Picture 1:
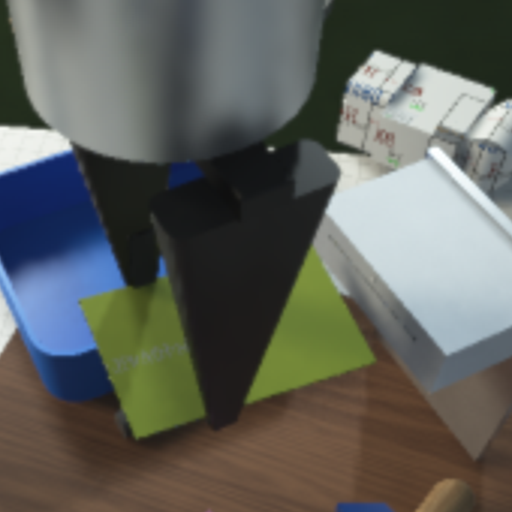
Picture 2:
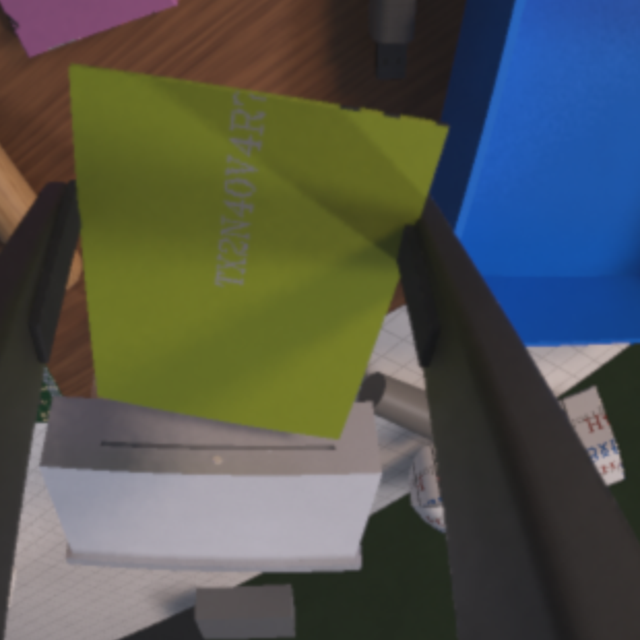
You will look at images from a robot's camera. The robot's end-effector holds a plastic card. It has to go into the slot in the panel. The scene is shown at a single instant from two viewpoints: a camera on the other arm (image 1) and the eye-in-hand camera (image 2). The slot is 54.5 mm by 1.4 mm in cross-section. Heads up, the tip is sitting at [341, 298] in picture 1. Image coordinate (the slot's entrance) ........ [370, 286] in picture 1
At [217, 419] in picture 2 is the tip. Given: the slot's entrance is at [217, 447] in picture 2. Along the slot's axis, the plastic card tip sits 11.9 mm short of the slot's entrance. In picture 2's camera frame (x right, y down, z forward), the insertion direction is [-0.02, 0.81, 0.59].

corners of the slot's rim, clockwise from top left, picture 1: [331, 236], [414, 337], [413, 340], [330, 239]
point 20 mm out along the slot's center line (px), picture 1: [321, 306]
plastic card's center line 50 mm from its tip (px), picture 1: [208, 337]
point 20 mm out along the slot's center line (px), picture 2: [216, 397]
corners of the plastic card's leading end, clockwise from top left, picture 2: [104, 395], [333, 436], [332, 439], [103, 398]
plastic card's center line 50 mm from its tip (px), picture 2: [235, 268]
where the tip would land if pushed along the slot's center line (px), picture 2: [218, 447]
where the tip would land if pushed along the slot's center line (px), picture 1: [370, 285]
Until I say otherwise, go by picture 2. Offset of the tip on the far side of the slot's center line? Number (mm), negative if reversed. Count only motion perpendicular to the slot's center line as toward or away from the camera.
-0.1
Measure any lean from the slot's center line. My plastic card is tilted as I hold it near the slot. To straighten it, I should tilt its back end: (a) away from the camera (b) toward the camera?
a
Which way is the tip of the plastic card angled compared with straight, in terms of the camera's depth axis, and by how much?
Away from the camera, 4°
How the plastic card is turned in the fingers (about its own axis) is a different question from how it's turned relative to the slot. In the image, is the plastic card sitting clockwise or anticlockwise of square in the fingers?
clockwise
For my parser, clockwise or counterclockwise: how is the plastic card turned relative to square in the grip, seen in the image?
clockwise
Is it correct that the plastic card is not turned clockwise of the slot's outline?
No
